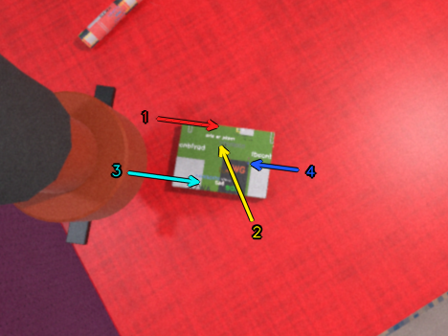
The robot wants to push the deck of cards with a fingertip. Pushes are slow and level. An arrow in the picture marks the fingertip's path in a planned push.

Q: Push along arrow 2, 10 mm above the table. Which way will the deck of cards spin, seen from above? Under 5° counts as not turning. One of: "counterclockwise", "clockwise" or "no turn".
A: counterclockwise
